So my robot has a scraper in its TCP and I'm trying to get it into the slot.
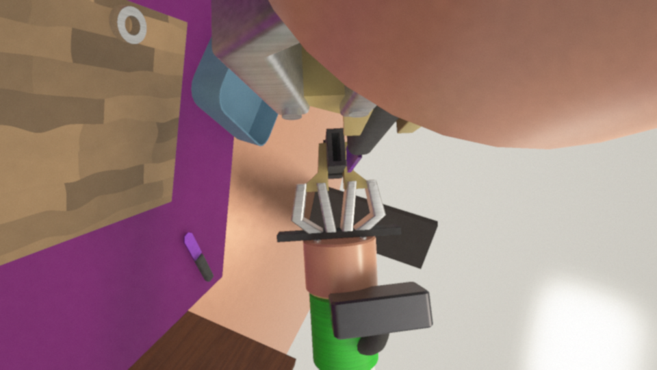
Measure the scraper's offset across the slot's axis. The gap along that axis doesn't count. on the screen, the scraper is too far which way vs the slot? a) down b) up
a
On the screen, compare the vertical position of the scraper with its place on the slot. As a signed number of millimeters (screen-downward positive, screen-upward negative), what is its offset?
+11 mm
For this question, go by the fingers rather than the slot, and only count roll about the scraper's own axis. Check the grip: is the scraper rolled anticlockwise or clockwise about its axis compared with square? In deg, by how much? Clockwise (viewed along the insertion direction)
0°
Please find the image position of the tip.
(347, 162)
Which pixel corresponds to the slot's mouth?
(336, 146)
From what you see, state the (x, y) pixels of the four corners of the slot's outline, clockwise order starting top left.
(331, 132), (339, 132), (341, 161), (333, 161)
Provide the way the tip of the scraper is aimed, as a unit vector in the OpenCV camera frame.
[-0.03, 0.09, 1.00]
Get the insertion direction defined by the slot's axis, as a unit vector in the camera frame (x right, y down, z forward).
[-0.03, 0.09, 1.00]
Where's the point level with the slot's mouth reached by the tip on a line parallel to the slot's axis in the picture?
(347, 162)
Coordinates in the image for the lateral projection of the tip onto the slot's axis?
(336, 146)
